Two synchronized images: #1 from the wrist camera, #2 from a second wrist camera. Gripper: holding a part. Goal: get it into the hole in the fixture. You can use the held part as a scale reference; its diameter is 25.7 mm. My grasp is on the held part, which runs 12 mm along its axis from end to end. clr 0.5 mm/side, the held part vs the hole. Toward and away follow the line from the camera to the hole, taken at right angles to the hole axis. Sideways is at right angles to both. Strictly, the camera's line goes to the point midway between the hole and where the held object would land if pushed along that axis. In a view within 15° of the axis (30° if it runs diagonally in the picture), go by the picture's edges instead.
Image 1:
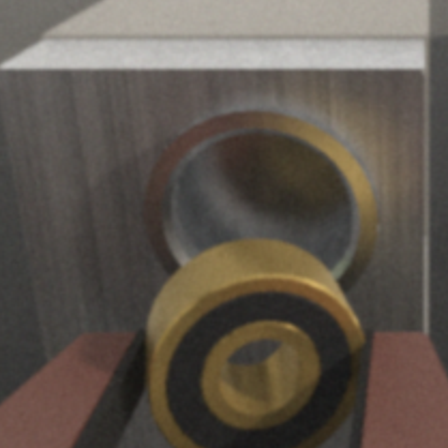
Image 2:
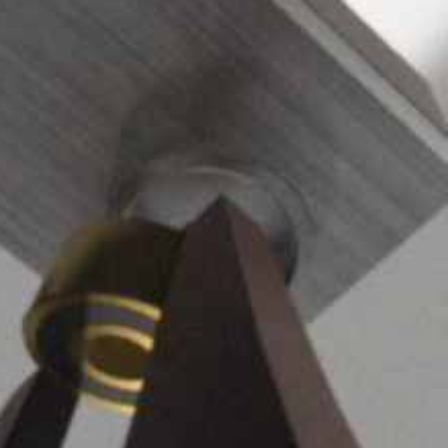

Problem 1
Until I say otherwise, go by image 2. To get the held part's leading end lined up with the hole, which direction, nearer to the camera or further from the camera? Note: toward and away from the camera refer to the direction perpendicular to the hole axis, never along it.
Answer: further
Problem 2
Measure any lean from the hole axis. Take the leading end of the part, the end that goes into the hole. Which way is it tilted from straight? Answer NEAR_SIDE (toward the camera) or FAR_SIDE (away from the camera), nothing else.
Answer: NEAR_SIDE
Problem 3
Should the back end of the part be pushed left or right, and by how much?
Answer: Right, 3.9°
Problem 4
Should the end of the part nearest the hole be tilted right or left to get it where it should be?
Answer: left
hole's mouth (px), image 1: (261, 220)
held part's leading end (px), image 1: (249, 331)
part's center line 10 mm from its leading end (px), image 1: (259, 369)
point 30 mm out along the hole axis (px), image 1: (211, 341)
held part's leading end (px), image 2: (147, 283)
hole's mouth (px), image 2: (207, 250)
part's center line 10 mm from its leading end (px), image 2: (124, 345)
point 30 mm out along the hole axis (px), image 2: (182, 380)
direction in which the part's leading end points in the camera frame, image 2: [0.15, -0.60, 0.78]
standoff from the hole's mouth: 16.3 mm
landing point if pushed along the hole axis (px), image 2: (165, 223)
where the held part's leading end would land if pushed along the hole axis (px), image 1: (271, 268)
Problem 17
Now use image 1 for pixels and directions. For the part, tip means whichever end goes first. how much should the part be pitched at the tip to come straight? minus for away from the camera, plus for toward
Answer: +12.8°
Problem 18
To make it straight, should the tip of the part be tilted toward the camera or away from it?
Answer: The tip should be tilted 12.8° toward the camera.
